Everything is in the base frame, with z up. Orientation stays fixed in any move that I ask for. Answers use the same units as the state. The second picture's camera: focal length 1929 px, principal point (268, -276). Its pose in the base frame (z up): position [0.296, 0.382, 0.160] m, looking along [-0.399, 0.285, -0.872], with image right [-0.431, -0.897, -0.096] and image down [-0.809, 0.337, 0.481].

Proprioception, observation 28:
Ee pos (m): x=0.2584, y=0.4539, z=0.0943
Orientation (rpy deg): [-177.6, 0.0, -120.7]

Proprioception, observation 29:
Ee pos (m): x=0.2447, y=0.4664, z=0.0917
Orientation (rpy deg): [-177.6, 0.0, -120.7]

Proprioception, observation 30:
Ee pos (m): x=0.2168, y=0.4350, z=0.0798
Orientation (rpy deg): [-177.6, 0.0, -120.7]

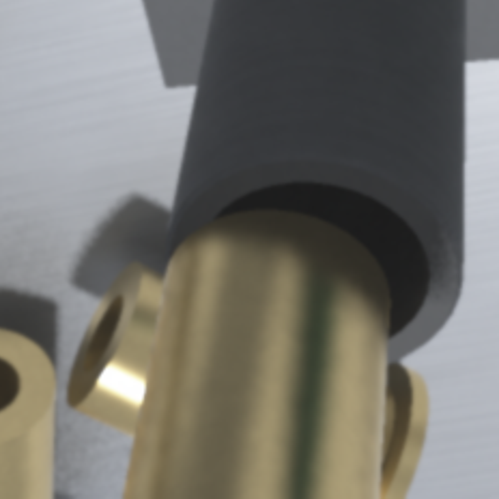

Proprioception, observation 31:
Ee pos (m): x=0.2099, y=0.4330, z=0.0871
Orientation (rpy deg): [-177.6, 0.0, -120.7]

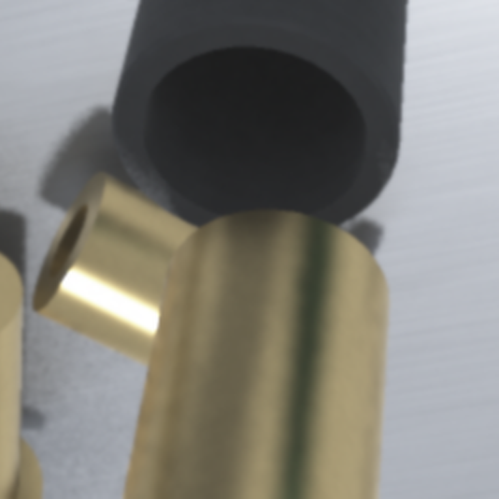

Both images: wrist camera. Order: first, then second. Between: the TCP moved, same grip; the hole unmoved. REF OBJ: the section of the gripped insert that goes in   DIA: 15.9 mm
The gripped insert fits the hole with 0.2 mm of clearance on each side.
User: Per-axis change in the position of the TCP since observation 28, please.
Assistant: x=-0.0485, y=-0.0209, z=-0.0072
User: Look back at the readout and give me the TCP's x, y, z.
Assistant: x=0.2099, y=0.4330, z=0.0871
